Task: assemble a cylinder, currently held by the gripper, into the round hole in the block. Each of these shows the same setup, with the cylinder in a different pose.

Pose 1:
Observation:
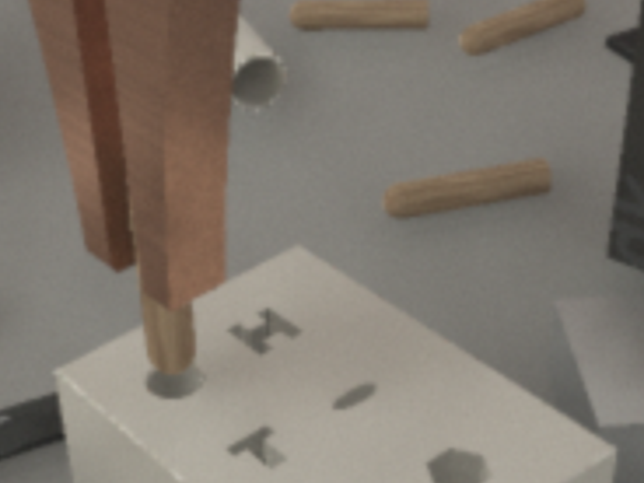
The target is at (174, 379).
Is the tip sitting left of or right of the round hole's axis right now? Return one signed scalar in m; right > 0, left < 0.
0.000
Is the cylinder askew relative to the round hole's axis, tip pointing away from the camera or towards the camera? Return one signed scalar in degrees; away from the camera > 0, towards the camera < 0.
0
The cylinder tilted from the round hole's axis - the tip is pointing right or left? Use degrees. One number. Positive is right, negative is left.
0
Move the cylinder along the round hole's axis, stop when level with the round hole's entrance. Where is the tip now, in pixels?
(174, 379)
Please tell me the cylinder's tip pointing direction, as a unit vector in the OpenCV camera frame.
[0.10, 0.75, 0.65]
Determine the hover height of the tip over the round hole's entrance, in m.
0.002 m

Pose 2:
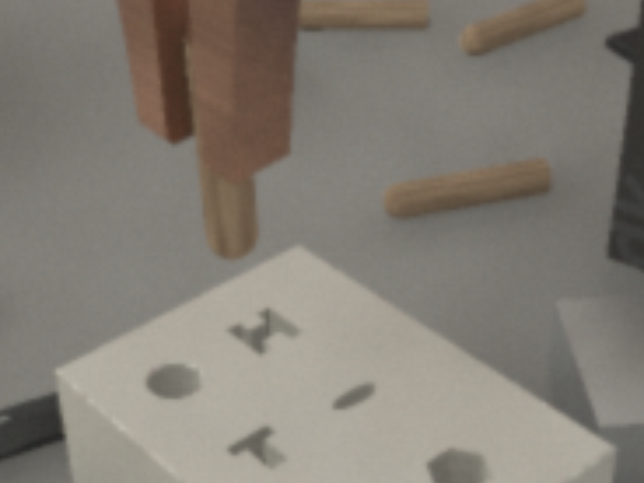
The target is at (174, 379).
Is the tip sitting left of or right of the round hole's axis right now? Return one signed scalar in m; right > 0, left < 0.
0.010
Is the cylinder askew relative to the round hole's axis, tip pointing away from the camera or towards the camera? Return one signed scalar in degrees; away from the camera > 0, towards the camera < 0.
-1
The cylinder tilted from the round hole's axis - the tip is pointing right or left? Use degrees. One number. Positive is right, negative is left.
1
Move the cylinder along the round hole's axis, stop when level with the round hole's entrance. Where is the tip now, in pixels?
(241, 367)
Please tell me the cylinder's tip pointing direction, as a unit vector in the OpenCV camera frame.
[0.12, 0.76, 0.64]
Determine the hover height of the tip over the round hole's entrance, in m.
0.021 m

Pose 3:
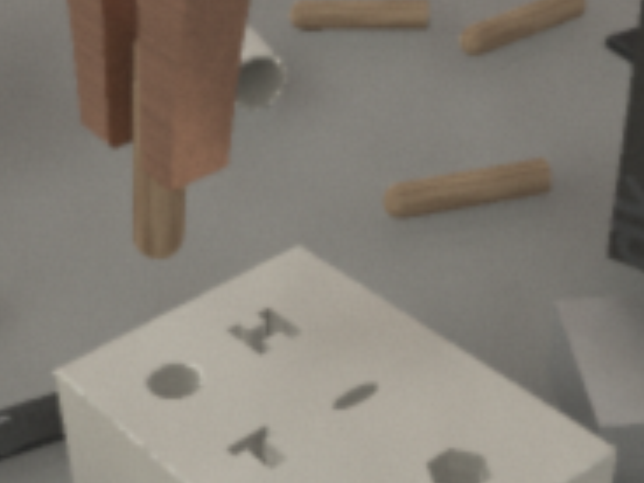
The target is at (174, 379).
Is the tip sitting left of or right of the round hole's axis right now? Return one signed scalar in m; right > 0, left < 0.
-0.001
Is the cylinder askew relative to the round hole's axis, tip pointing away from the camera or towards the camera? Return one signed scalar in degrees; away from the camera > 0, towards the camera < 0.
4
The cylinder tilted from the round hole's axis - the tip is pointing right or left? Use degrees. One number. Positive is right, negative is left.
-6
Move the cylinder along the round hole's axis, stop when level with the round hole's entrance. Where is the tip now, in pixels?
(169, 361)
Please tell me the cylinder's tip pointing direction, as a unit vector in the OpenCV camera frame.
[-0.01, 0.71, 0.70]
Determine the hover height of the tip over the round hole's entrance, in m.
0.020 m

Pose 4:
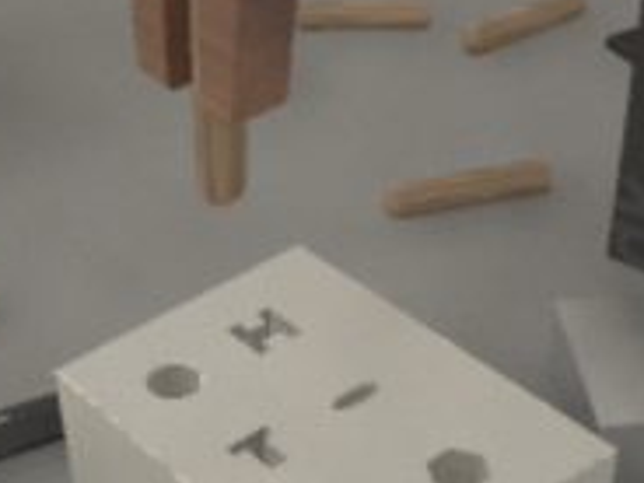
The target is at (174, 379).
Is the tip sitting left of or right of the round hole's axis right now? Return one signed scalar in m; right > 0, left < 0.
0.009
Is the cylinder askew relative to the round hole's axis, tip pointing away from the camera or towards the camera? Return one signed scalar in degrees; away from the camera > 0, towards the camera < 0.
2
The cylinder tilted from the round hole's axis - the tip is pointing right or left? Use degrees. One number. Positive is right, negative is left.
-3
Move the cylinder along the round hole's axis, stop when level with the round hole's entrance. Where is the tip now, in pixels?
(230, 338)
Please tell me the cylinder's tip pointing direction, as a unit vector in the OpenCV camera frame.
[0.05, 0.74, 0.67]
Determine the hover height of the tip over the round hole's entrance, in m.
0.026 m

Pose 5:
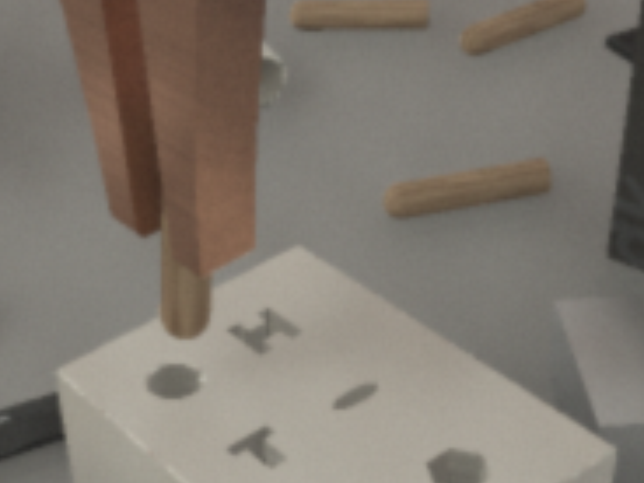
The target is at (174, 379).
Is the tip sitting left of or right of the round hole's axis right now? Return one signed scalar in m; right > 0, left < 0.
0.002
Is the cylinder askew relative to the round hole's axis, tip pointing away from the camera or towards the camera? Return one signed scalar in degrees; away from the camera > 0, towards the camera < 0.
2
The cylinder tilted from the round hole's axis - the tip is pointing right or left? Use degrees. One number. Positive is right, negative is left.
-6
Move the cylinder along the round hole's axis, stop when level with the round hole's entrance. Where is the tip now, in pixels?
(188, 371)
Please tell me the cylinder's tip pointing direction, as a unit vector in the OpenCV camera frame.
[0.00, 0.74, 0.68]
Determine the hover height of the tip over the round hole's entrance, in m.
0.007 m

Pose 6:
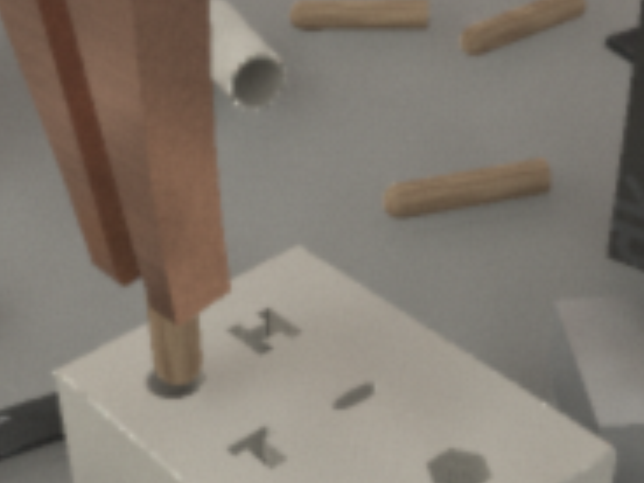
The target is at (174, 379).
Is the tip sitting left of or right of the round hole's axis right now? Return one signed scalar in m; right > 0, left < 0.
0.001
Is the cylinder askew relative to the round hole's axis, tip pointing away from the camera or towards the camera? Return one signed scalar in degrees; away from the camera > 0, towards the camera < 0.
0
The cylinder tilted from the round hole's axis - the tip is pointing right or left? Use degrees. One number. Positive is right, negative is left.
0
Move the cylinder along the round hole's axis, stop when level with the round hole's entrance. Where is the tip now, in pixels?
(180, 383)
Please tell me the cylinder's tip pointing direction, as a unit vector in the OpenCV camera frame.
[0.10, 0.75, 0.65]
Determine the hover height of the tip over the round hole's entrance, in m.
0.001 m

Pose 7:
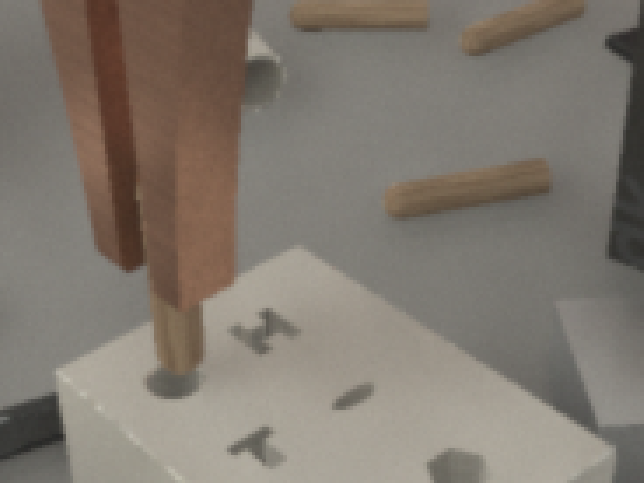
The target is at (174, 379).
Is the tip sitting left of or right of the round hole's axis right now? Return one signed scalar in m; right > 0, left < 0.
0.001
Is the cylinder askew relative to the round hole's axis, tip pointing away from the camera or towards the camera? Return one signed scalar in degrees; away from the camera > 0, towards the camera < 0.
0
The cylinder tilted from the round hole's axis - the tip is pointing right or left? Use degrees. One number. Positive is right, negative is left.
0
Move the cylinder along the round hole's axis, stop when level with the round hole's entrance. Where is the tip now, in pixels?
(183, 374)
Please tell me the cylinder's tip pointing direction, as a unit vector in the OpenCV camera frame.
[0.10, 0.75, 0.66]
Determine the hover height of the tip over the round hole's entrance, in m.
0.001 m
